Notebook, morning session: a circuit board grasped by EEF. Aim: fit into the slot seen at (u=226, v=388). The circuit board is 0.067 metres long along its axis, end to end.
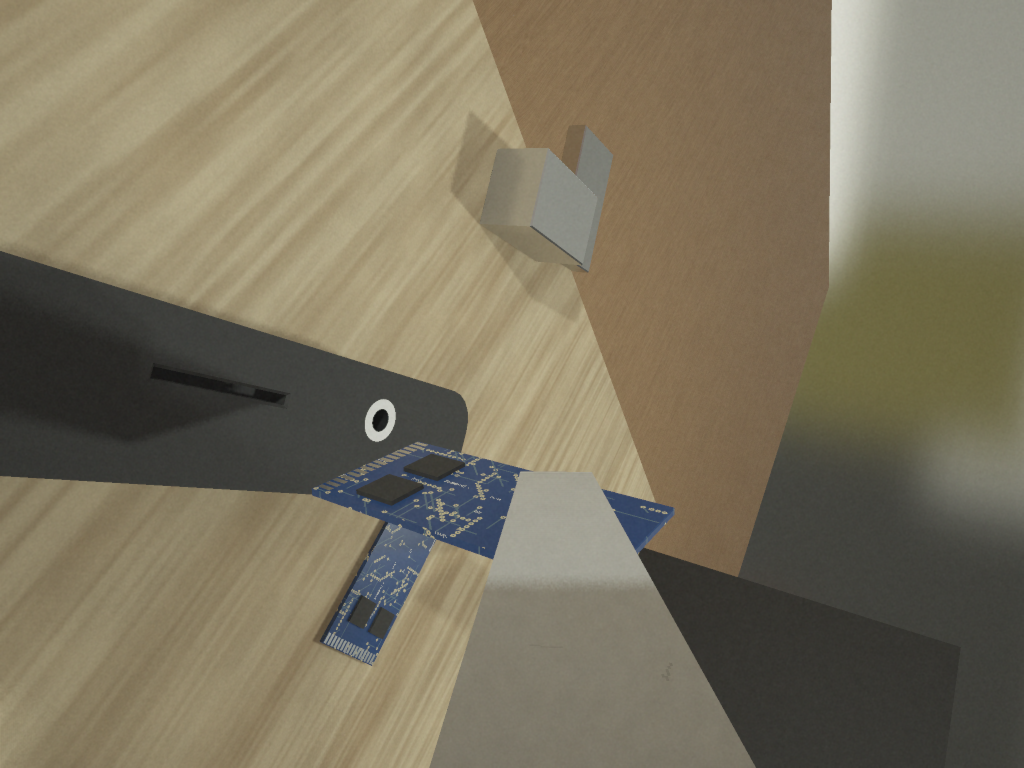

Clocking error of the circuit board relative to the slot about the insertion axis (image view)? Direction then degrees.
CCW 24 deg
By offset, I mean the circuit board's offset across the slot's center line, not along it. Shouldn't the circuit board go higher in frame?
Yes
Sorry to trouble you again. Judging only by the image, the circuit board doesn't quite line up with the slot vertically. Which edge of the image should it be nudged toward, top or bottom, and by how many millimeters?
Top, 7.4 mm
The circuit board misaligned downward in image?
Yes
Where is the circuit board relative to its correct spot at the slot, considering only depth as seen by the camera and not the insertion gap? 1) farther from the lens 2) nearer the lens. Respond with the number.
1
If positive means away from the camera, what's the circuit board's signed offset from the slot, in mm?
+23.4 mm
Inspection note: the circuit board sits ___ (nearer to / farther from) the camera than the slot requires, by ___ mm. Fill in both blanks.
Farther from, 23.4 mm
